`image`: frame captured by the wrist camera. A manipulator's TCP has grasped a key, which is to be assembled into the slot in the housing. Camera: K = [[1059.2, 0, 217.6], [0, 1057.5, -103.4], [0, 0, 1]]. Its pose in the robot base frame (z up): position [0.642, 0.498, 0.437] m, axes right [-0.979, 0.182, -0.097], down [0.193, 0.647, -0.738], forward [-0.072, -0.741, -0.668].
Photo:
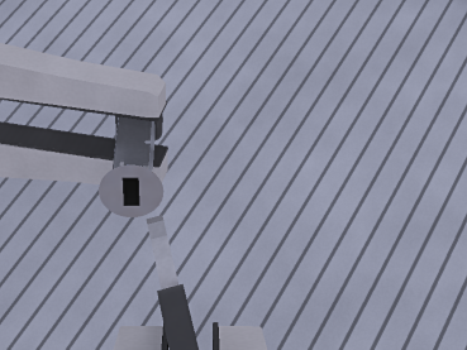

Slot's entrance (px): [131, 191]
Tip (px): [155, 221]
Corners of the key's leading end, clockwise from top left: [146, 219], [162, 214], [164, 223], [148, 227]
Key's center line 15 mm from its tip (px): [169, 286]
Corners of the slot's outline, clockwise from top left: [122, 177], [138, 177], [139, 205], [123, 205]
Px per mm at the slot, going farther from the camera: 4.3
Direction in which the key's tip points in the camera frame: [-0.20, -0.39, 0.90]
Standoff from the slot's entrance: 21.7 mm
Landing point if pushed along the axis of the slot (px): [160, 142]
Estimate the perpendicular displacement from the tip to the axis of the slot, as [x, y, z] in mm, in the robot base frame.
[7.3, 2.4, -10.0]
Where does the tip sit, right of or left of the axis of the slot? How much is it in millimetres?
4.7 mm right
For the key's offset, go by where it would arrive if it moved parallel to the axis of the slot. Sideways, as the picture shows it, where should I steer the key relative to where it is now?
Further left
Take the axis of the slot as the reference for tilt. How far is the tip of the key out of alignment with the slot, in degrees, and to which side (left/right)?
11 degrees, left
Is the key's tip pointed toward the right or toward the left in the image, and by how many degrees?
Toward the left, 11°
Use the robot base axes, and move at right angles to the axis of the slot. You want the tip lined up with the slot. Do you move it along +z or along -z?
-z
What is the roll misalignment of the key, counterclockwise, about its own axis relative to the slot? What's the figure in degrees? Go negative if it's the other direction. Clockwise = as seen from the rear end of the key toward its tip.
+9
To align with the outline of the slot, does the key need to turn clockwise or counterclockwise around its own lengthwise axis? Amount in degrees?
9° clockwise
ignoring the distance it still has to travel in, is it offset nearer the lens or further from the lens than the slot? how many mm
nearer the lens, 11.7 mm
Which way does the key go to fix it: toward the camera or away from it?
Away from the camera, 11.7 mm.
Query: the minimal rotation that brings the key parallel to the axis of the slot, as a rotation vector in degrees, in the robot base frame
[2, 3, -10]
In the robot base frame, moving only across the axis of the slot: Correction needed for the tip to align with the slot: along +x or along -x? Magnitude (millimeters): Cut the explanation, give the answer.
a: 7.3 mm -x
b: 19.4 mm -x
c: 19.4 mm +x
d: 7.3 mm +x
d
